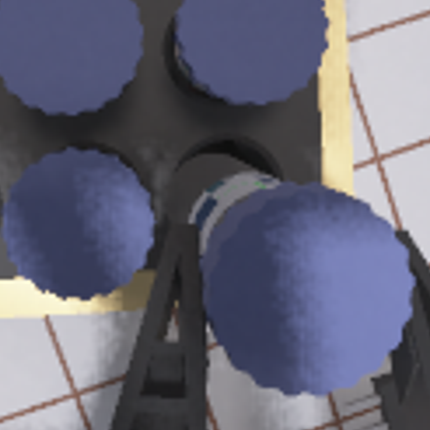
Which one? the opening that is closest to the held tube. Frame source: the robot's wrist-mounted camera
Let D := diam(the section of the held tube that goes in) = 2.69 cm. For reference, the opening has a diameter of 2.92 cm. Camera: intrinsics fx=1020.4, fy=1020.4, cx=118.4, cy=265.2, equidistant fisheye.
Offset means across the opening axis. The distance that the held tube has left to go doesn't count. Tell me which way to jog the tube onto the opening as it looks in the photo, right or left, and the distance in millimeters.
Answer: Right, 5.3 millimeters
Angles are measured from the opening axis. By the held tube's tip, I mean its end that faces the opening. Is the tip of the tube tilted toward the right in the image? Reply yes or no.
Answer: no
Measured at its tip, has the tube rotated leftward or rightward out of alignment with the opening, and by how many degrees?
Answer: Leftward, 1.6°
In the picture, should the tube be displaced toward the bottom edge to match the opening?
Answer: No
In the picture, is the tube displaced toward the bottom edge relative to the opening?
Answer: Yes
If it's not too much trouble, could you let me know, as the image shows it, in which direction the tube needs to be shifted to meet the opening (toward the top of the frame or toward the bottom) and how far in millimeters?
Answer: Toward the top of the frame, 2.1 mm
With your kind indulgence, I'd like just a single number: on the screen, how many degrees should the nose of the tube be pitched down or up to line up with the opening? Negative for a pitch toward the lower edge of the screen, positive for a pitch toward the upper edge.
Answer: -1.9°
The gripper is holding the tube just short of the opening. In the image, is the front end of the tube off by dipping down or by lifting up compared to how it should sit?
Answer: up
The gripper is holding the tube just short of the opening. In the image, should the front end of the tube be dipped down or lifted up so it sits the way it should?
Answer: down
